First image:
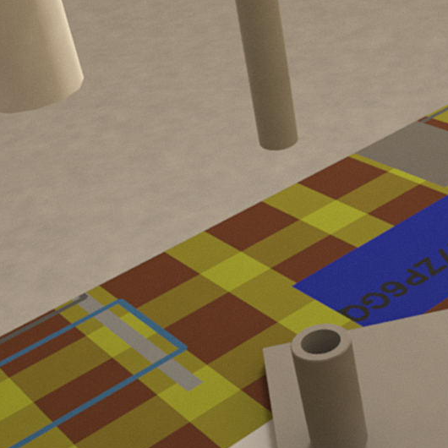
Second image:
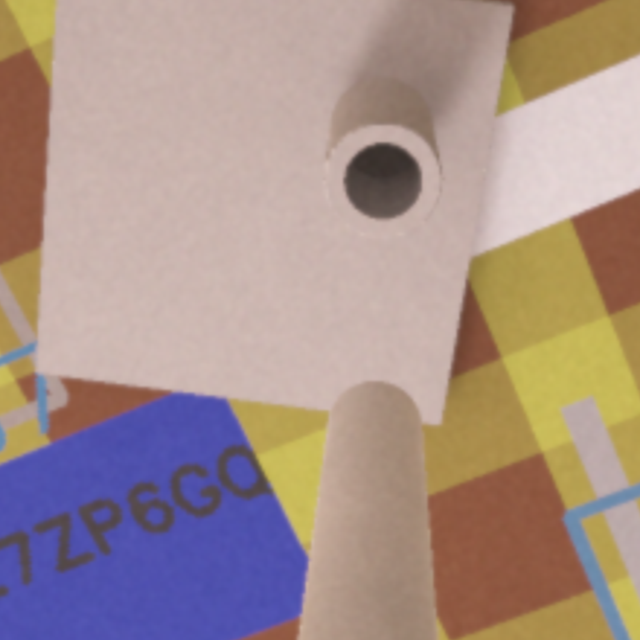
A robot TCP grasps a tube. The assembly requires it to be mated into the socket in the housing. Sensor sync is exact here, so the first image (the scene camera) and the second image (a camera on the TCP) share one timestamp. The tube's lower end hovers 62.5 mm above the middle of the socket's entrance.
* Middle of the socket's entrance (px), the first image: [320, 341]
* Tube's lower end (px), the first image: [278, 140]
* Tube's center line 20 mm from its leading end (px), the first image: [269, 78]
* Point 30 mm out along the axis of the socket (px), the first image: [305, 260]
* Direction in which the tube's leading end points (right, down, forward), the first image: [0.11, 0.80, 0.59]
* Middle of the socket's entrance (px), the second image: [383, 181]
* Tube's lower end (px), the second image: [374, 426]
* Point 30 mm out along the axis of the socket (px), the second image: [385, 234]
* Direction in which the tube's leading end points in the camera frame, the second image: [0.03, -0.27, 0.96]
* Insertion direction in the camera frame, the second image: [0.01, -0.37, 0.93]
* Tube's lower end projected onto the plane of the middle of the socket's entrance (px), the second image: [373, 269]
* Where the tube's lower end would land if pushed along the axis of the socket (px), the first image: [312, 315]

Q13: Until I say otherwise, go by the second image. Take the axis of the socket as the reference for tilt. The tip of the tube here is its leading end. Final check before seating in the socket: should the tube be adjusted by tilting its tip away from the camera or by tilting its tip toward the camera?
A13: It should be adjusted by tilting its tip 6° toward the camera.

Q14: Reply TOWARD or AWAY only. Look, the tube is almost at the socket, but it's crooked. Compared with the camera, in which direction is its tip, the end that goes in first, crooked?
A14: AWAY

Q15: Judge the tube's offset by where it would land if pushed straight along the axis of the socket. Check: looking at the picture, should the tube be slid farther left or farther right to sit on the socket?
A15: Farther right

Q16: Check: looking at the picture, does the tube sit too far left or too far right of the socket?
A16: Too far left

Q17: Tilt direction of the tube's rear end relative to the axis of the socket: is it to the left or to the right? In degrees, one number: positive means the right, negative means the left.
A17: -1

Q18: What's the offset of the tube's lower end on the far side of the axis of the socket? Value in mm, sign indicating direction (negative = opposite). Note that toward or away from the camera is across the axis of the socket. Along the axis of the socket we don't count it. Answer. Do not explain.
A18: 14.6

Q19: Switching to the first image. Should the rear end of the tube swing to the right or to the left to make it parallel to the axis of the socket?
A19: Left

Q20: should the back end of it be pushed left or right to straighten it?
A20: left
